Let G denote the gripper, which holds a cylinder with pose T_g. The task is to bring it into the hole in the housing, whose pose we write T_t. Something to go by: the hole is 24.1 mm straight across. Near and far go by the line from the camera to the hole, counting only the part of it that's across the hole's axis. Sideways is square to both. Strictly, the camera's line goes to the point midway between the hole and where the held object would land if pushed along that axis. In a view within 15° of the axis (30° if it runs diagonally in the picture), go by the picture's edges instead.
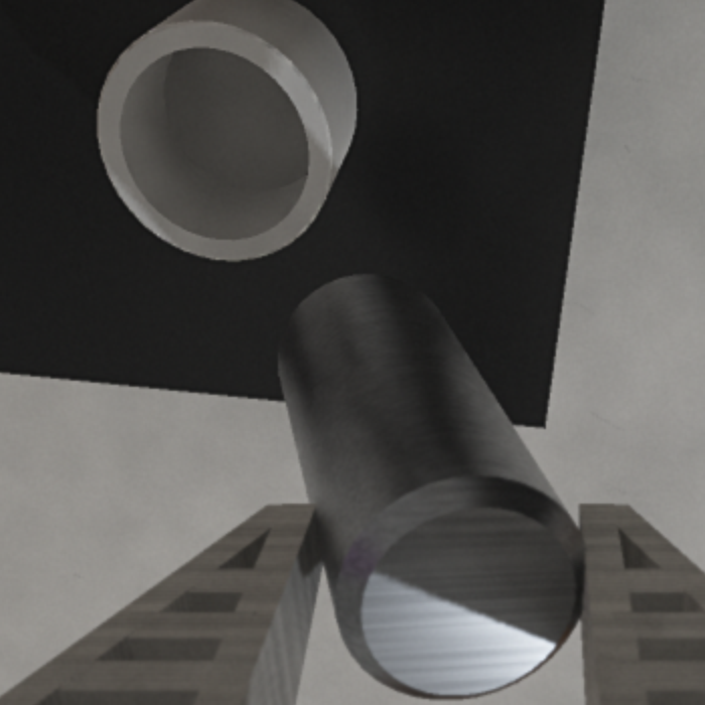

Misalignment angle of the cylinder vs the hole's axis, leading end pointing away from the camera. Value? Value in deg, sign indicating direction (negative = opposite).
11

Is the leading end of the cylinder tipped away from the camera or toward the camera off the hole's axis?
Away

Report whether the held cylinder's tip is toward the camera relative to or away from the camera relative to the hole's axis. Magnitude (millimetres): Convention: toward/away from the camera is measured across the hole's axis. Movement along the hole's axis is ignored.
Away, 11.8 mm

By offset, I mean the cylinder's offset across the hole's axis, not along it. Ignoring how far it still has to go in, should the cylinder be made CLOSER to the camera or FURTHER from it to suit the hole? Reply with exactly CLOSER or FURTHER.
CLOSER

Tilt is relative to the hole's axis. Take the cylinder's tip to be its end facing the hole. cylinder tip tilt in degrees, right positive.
-11

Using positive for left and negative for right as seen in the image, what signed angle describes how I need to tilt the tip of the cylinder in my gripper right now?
-11°
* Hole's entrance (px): x=215, y=148
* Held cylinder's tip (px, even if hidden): x=365, y=356
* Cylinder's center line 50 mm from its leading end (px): x=438, y=529
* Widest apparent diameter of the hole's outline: 204 px
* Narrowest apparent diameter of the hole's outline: 175 px
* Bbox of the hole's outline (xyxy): [120, 47, 308, 240]
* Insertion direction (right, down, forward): [0.00, -0.57, 0.82]
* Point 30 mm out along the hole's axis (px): x=154, y=223
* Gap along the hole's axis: 10.1 mm
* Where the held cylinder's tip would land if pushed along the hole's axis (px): x=373, y=326
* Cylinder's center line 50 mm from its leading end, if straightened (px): x=308, y=567
